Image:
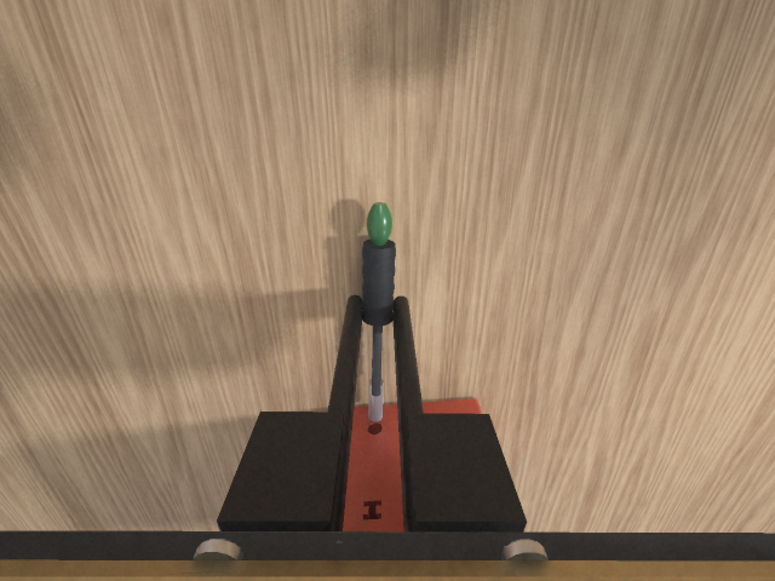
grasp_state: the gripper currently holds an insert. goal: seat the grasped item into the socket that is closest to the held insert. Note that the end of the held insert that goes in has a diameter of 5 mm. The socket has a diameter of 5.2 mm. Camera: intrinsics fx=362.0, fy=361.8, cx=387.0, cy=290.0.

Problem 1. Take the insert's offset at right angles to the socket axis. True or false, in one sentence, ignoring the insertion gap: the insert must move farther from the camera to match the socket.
False, it must not move farther from the camera.
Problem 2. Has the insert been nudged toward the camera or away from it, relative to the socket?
Away from it
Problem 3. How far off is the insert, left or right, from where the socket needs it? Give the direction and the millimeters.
1 mm right
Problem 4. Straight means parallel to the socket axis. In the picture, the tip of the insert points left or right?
left
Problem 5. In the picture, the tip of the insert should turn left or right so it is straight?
right
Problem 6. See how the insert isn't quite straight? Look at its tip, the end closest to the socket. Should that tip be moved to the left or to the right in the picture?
Right
